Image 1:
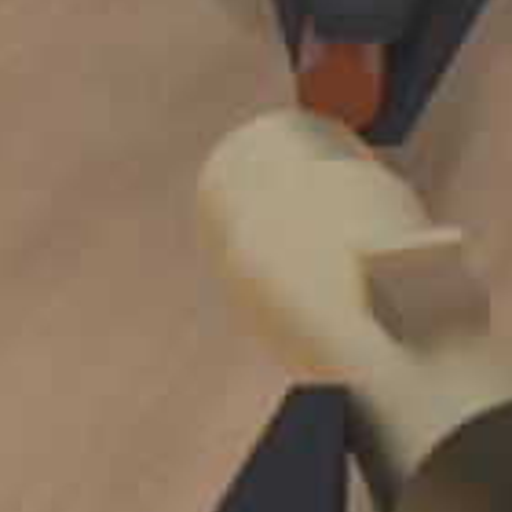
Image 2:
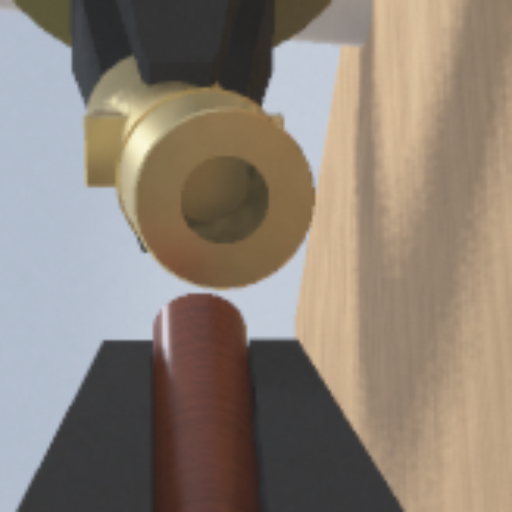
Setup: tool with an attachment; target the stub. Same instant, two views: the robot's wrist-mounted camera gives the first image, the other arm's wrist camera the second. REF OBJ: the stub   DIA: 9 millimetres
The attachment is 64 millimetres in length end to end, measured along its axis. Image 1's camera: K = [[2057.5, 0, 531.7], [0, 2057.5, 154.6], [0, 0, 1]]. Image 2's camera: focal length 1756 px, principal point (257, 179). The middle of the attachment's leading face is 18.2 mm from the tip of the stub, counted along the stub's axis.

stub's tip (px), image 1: (337, 95)
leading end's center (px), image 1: (286, 201)
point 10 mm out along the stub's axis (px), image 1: (332, 137)
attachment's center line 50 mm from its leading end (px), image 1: (456, 432)
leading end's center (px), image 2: (224, 200)
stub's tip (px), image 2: (199, 332)
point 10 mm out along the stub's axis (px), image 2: (197, 276)
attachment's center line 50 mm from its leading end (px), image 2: (169, 136)
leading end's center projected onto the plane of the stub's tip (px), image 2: (231, 295)
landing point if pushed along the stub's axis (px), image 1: (298, 119)
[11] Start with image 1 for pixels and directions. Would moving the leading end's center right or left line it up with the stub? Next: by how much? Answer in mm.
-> right, 3.8 mm
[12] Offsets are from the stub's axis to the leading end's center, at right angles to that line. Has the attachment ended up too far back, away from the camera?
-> Yes
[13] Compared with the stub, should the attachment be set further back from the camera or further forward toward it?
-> Further forward
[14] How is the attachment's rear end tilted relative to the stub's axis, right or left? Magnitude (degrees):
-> right, 19 degrees
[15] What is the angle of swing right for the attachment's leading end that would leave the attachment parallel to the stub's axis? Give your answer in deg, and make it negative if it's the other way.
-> 19
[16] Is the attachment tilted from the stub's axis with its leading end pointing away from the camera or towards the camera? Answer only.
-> away
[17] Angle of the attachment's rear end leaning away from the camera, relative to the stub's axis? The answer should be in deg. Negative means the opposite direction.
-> -9
